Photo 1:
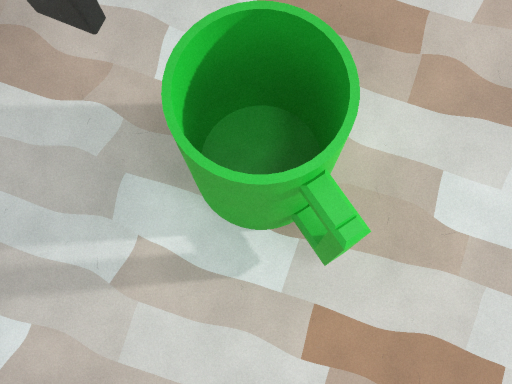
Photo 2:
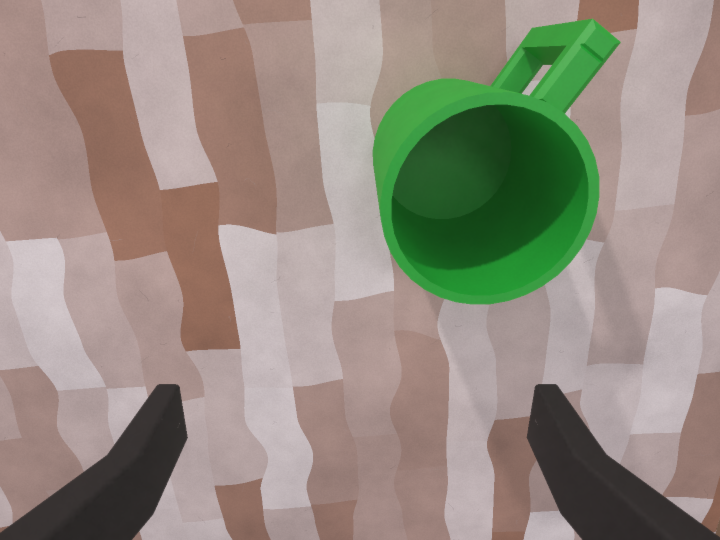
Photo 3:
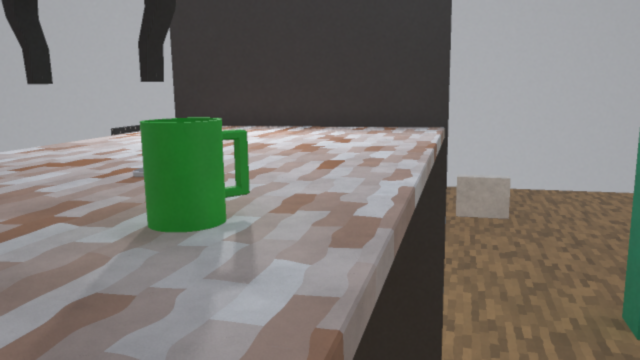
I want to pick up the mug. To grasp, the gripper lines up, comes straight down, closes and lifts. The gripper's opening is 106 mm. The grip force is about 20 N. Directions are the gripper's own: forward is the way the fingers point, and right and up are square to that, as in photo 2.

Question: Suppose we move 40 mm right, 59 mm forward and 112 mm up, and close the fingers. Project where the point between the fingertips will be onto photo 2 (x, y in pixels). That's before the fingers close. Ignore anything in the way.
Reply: (479, 17)

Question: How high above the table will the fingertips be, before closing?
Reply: 68 mm

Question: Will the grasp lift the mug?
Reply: Yes

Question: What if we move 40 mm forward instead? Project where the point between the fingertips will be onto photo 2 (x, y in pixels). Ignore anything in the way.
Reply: (357, 345)

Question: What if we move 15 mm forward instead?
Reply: (357, 383)
